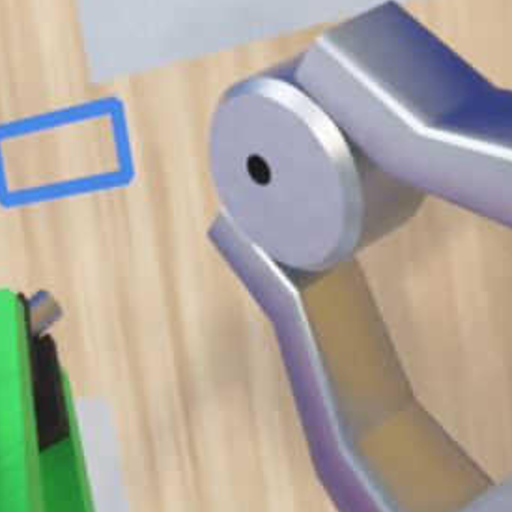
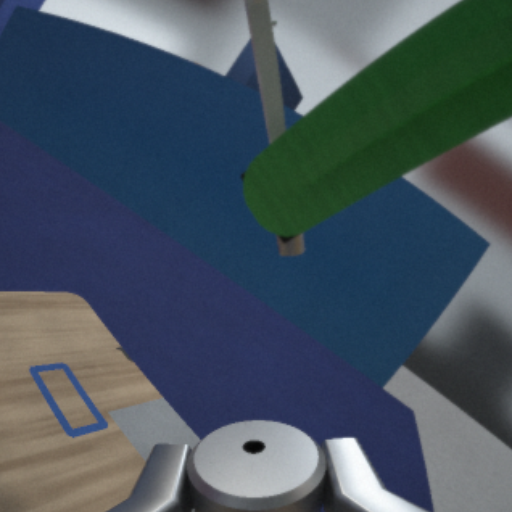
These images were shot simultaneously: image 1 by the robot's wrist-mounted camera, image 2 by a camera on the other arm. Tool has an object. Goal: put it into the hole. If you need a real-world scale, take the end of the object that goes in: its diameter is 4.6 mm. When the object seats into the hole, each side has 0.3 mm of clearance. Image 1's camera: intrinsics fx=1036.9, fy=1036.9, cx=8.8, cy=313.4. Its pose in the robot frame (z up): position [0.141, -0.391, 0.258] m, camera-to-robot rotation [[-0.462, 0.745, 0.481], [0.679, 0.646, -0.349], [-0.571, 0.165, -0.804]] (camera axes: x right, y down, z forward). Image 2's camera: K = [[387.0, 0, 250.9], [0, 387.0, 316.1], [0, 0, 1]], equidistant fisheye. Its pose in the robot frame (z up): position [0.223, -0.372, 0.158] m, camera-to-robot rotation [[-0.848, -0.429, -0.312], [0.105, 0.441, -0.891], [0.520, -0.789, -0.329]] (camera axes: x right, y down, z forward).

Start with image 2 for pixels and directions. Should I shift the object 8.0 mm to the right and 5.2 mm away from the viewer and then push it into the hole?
Not yet. That move goes the wrong way. Swing the object's tail end 6° to the right and 10° away from the viewer, pivoting on its tip. Move the object 8.0 mm to the left and 5.2 mm away from the viewer. Then guide it straight in.
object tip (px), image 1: (51, 302)
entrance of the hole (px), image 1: (258, 170)
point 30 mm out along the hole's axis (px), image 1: (103, 252)
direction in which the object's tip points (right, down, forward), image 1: [0.73, -0.61, 0.31]
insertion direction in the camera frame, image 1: [0.82, -0.44, 0.37]
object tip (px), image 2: (291, 251)
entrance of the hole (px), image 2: (253, 446)
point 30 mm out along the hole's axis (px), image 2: (249, 323)
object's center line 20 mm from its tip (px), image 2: (276, 136)
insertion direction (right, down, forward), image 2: [0.03, 0.95, 0.31]
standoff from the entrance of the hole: 44.9 mm
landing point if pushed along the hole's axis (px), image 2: (289, 460)
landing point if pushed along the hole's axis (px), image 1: (302, 166)
